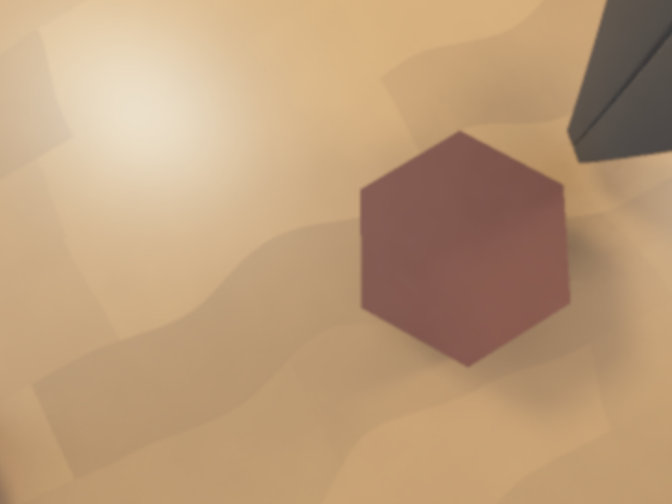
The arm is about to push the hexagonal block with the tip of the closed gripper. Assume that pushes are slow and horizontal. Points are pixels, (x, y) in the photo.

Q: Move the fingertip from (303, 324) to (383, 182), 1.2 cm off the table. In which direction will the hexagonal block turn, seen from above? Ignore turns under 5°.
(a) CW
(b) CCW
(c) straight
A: a
